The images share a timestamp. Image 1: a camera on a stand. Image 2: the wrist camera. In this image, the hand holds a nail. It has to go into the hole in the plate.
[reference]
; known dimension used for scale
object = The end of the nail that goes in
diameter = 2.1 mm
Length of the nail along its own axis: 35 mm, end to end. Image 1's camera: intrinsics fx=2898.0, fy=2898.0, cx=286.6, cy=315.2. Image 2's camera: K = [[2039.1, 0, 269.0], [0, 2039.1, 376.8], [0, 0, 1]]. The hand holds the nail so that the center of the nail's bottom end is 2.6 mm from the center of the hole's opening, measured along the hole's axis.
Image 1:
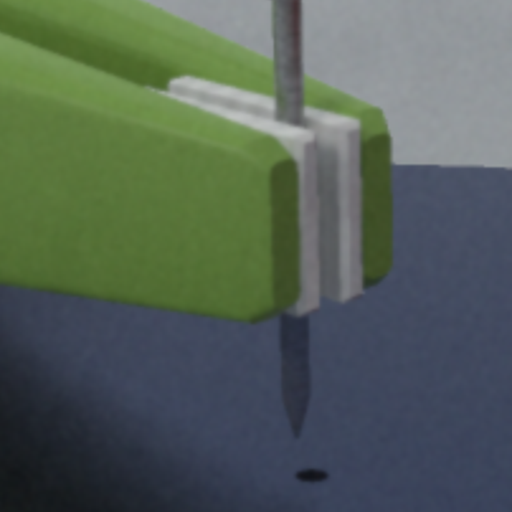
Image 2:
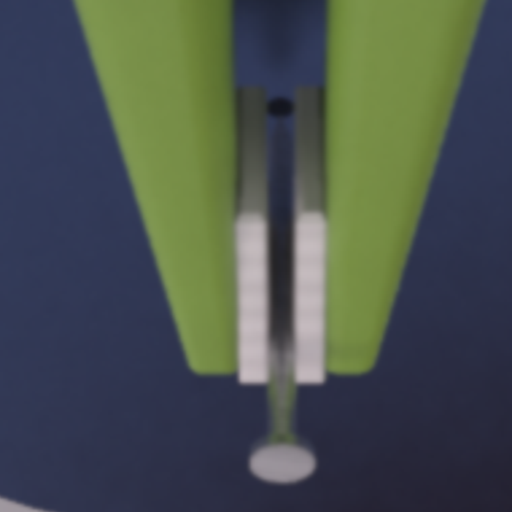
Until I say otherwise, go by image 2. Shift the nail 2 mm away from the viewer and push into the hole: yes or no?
Yes. It's already straight, so go ahead.

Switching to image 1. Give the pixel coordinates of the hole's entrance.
(312, 475)

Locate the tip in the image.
(297, 437)

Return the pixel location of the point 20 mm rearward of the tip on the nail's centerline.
(291, 177)

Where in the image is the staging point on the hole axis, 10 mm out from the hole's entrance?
(312, 348)

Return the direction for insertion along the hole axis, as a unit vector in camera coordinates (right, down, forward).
[0.00, 0.94, 0.33]

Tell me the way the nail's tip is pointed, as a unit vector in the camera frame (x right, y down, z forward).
[0.02, 0.94, 0.33]

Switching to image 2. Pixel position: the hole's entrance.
(280, 107)

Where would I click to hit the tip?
(280, 116)

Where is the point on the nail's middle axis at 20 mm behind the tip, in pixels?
(281, 306)

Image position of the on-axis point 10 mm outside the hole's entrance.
(282, 198)

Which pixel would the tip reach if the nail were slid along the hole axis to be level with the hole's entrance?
(280, 94)

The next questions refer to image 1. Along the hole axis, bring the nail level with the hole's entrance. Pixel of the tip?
(297, 469)
